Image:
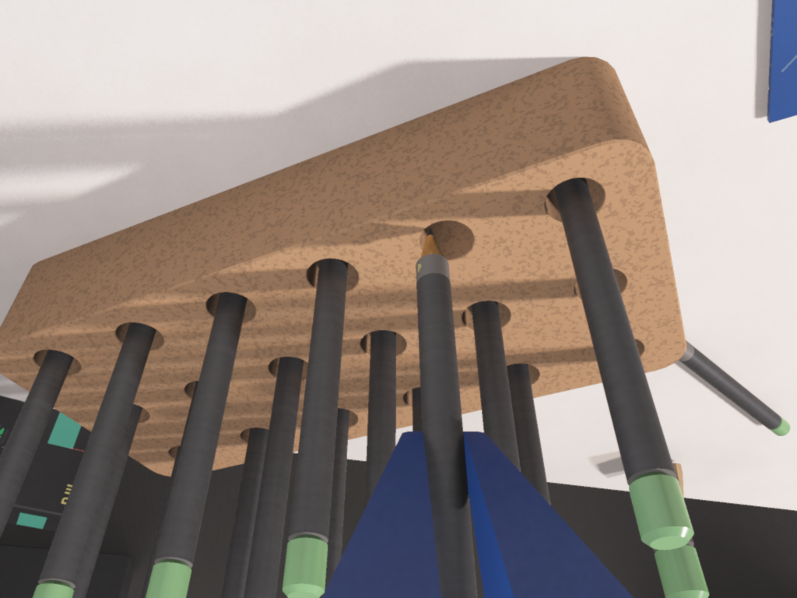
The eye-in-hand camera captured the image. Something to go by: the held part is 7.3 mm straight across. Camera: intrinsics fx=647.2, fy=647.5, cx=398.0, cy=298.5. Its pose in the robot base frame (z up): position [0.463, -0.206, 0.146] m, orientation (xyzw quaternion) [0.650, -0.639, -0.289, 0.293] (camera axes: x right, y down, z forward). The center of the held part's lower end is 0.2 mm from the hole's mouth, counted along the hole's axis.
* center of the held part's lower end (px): [430, 229]
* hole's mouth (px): [446, 241]
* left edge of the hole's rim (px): [419, 243]
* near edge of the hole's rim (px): [445, 221]
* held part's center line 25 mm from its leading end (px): [435, 312]
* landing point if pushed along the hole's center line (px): [430, 229]
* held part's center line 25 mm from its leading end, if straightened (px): [433, 312]
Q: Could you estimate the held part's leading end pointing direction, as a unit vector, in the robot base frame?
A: [0.01, 0.01, -1.00]
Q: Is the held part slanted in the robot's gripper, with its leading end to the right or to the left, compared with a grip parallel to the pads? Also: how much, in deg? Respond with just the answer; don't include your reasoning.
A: left, 1°
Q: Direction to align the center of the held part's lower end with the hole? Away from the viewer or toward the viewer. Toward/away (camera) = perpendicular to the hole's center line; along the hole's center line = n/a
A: away
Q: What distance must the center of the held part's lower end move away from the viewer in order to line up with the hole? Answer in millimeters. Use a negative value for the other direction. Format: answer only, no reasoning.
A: 4.3
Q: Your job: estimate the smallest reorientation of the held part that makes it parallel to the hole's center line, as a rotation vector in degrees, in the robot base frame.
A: [-1, 0, 0]
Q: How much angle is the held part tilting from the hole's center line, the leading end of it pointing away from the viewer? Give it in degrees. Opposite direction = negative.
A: 0
